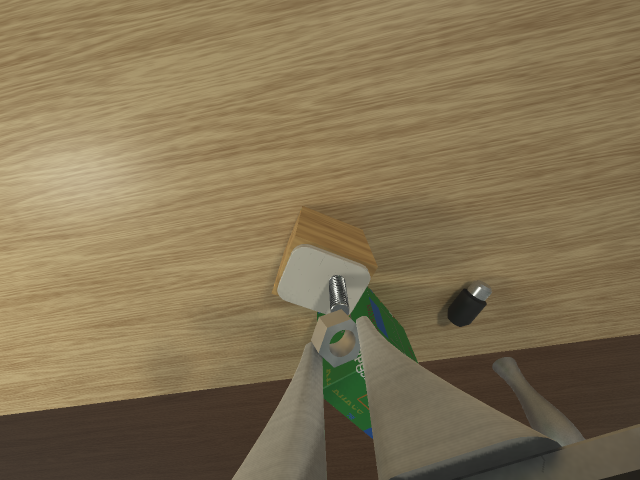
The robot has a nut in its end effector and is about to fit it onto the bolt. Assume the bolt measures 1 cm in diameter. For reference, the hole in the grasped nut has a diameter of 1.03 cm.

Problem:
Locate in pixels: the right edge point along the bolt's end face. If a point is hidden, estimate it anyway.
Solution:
(349, 311)

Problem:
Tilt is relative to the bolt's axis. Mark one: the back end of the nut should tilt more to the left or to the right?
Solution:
left

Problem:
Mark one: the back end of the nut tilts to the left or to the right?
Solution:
right

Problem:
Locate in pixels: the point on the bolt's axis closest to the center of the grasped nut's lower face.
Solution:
(344, 353)

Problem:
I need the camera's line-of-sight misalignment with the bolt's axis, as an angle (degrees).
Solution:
41°

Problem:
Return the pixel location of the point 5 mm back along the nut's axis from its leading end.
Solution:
(338, 338)

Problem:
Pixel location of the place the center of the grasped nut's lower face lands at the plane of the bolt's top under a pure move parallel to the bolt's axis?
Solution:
(330, 292)

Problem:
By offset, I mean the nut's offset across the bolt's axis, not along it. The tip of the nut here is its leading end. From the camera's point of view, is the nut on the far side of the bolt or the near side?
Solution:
The near side

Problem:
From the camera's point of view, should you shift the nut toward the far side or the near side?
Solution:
The far side

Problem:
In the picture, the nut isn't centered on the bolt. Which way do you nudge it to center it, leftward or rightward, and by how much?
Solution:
Rightward, 3.7 mm

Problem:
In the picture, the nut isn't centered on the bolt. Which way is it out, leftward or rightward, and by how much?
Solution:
Leftward, 3.7 mm

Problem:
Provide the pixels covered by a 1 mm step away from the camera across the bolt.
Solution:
1.6

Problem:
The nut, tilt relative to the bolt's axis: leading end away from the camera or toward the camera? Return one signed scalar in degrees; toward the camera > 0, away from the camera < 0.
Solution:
-12

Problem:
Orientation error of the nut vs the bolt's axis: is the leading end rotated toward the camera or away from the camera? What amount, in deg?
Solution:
away, 12°

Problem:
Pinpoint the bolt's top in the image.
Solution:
(340, 311)

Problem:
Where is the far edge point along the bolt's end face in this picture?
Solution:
(340, 319)

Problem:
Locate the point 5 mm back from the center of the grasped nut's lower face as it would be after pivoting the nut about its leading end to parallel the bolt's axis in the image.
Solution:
(333, 341)

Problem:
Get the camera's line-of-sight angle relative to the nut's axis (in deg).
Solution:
38°

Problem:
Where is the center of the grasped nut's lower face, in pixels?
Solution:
(333, 331)

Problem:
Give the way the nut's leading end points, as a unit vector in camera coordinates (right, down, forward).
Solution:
[-0.35, -0.16, 0.92]

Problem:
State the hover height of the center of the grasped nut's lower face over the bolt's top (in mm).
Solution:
24.9 mm
